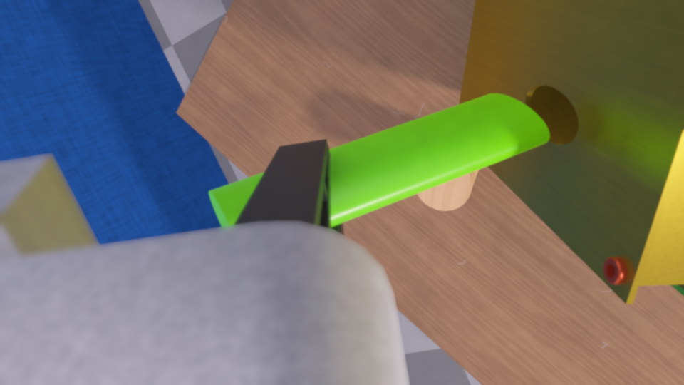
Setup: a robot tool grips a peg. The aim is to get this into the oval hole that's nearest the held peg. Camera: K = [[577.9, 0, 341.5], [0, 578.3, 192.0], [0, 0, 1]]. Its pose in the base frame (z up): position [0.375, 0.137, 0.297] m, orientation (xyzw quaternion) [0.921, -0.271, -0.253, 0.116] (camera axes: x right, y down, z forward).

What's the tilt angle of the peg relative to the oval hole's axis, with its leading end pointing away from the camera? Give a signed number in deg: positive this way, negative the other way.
+11
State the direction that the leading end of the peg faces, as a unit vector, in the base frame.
[0.64, -0.25, -0.73]
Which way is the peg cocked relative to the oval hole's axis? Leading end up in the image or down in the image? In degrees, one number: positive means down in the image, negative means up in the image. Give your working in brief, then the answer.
Leading end at [514, 118]
50 mm back along its center line: [354, 176]
If it were straight, that would be at [337, 114]
The difference has a component of 60.3 px down in the image
At about 3.88 px/mm, that's 60.3 / 3.88 = 15.5 mm
Its rear end leans asin(15.5 / 50) = 18° that way, so its leading end points up in the image
Answer: -18
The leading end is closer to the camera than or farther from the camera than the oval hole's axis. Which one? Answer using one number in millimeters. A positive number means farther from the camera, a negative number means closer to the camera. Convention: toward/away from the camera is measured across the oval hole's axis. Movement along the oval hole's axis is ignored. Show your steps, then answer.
Leading end at [514, 118], oval hole at [549, 113]
Gap along the axis ≈ 11.3 mm
Pushed straight in, it lands at [551, 119]
Its miss has a component of 2.5 px closer to the camera
Scale that way ≈ 1.84 px/mm
Offset = 2.5 / 1.84 = 1.4 mm
Answer: -1.4
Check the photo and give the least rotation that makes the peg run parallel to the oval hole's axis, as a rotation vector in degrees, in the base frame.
[-16, -6, -12]
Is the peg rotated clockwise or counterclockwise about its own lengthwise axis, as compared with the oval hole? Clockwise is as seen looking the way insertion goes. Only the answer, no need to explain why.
clockwise
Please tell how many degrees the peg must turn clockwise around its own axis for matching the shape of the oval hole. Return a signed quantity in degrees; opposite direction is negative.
-4
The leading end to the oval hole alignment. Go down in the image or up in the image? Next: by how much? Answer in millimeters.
1.5 mm up
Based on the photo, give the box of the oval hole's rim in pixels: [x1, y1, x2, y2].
[524, 84, 578, 144]
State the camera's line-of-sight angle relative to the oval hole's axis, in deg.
61
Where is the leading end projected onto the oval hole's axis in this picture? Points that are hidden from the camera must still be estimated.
[512, 112]
